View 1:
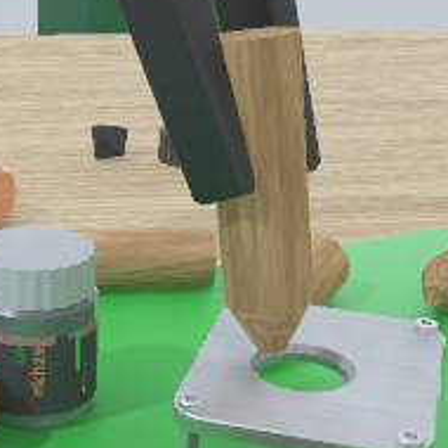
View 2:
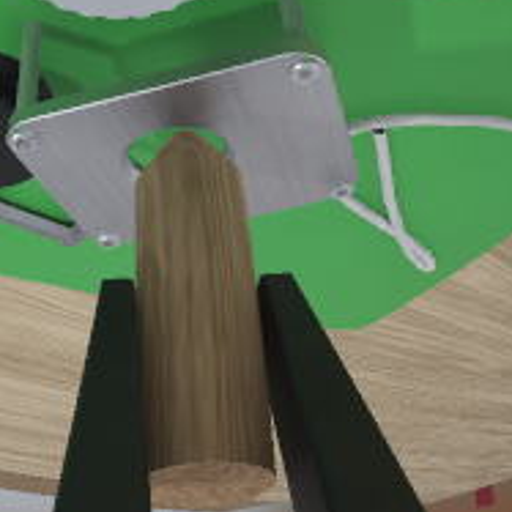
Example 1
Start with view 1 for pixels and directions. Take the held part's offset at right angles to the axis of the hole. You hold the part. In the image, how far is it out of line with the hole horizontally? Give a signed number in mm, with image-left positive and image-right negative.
+8.7 mm
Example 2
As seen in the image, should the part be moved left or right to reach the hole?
Right
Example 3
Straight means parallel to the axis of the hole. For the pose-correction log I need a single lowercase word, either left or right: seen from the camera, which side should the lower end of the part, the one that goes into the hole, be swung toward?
left
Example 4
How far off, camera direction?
6.0 mm too far from the camera.
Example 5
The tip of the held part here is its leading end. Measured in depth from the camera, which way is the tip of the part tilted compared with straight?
Toward the camera
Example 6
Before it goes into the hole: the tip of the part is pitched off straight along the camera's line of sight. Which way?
Toward the lens
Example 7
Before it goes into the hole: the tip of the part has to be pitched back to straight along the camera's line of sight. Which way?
Away from the lens
